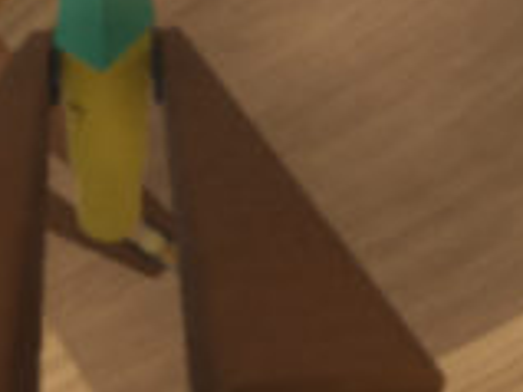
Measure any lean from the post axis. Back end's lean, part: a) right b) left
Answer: a
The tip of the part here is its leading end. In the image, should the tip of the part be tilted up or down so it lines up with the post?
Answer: up
